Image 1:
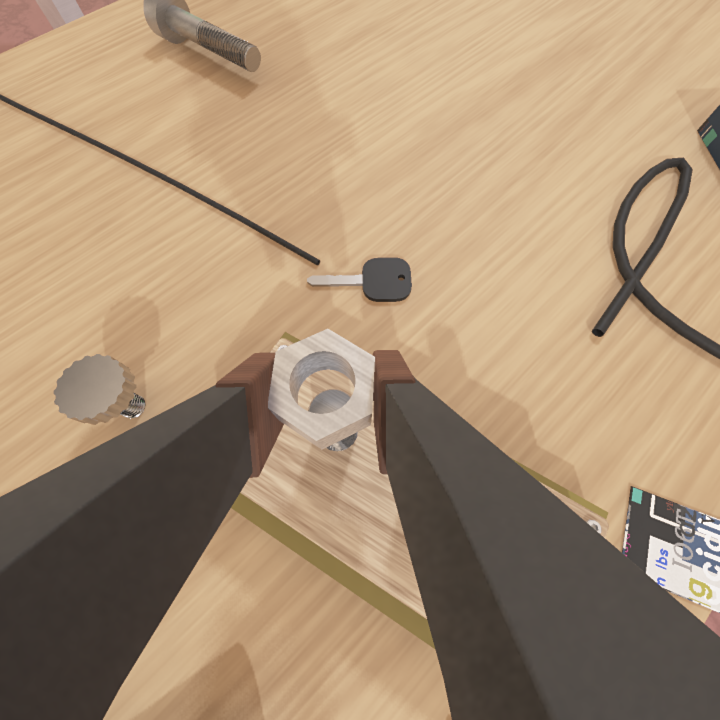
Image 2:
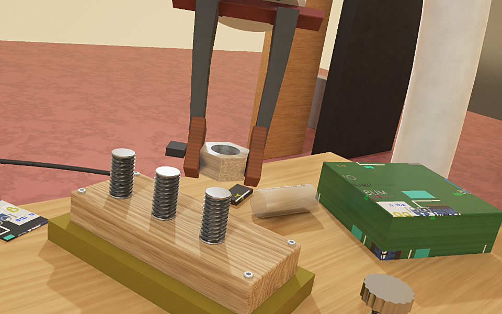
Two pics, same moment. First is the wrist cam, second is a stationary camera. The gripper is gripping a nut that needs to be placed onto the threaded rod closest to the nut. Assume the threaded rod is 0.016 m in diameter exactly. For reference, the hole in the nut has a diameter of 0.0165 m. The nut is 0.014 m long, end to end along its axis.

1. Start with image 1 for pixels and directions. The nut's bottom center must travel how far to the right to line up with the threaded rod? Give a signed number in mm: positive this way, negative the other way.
0.3
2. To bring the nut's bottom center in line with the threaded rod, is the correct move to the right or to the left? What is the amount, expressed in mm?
0.3 mm right
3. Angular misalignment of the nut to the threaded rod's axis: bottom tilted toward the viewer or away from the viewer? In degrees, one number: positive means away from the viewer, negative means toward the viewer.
0
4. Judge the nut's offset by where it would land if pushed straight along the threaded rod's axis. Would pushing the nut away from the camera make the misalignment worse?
Yes
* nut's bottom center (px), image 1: (327, 396)
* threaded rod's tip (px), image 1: (332, 411)
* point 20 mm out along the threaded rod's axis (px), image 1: (326, 393)
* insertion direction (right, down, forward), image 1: [0.00, 0.37, 0.93]
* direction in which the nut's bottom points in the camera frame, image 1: [0.00, 0.37, 0.93]
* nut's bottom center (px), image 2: (222, 172)
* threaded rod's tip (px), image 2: (218, 192)
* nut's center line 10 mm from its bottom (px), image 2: (224, 155)
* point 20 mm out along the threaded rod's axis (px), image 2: (223, 159)
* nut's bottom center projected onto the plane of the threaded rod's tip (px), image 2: (219, 193)
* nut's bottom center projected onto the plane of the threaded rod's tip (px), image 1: (330, 408)
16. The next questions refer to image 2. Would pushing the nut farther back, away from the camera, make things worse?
No
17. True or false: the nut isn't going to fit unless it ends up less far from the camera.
False
